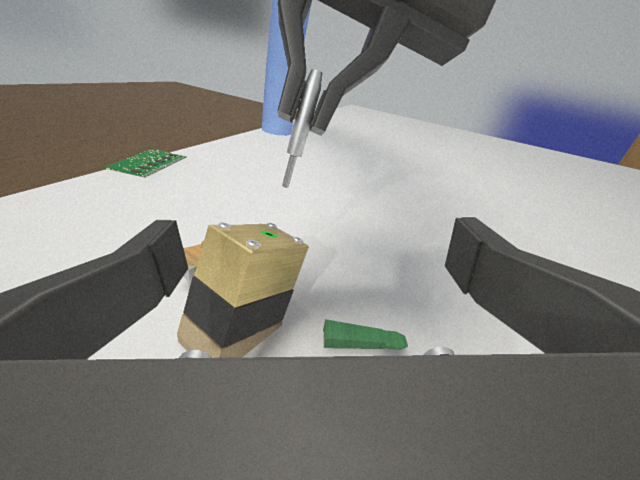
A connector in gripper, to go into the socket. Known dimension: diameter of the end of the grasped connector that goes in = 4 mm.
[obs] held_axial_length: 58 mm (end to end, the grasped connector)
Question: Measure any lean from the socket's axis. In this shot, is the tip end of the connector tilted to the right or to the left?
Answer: It's tilted to the right.
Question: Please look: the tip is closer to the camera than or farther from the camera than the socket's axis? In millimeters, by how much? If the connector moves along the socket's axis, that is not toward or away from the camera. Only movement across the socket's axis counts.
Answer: farther, 1.8 mm
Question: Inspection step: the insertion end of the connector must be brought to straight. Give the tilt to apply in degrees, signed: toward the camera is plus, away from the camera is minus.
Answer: 5.9°
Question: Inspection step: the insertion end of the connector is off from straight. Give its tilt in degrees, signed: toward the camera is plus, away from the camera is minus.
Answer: -5.9°
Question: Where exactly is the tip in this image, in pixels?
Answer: [284, 187]
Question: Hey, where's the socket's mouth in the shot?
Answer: [269, 234]
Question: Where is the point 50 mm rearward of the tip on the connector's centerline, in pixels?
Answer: [312, 89]
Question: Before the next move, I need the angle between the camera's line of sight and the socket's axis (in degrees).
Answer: 73.0°
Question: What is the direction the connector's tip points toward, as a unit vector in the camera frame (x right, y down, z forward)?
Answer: [-0.30, 0.88, 0.36]
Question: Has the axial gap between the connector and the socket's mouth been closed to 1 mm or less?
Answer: no
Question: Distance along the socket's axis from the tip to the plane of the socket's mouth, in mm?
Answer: 27.6 mm
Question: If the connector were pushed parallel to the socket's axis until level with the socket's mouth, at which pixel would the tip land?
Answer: [269, 233]
